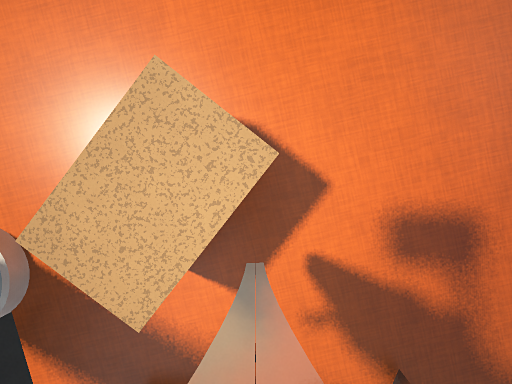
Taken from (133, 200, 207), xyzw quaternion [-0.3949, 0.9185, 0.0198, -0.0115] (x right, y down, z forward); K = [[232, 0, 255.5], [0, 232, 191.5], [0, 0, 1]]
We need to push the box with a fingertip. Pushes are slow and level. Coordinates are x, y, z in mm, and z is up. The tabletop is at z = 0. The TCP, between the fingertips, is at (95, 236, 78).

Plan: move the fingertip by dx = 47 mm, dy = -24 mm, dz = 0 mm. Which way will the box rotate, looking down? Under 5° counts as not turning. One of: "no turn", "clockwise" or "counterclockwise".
counterclockwise

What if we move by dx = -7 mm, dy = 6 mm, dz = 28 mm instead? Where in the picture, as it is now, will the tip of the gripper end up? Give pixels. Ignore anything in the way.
(255, 317)

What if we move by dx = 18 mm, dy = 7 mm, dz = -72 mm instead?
(234, 231)

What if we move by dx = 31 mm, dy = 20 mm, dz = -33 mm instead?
(204, 243)

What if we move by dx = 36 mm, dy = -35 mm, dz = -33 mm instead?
(255, 184)
